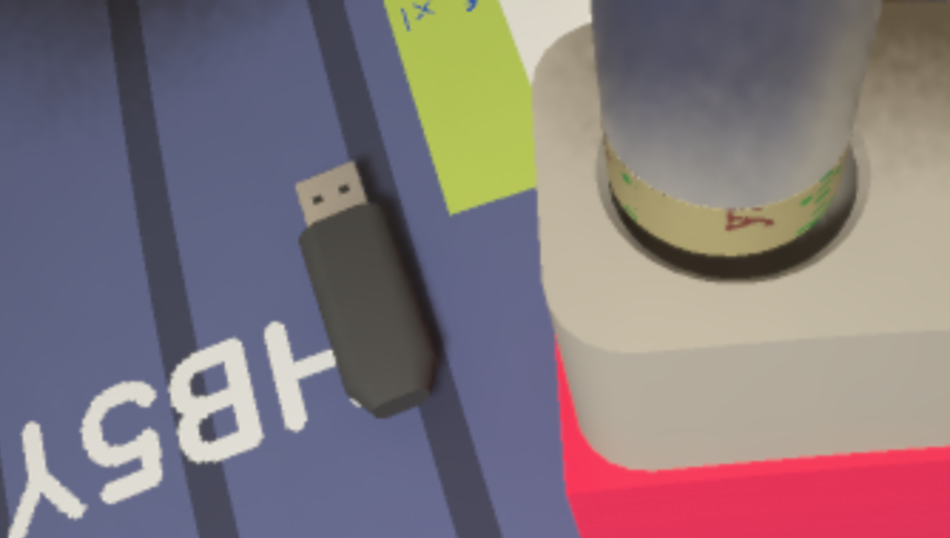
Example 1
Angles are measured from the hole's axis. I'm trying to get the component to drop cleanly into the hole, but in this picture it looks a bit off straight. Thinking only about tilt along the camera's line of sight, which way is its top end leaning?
Toward the camera
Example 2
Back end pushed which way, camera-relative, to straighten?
Away from the camera.
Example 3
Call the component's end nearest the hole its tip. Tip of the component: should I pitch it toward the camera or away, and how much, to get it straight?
Toward, 2.1°
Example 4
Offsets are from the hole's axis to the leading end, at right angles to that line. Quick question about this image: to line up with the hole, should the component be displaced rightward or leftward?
It should be displaced rightward.
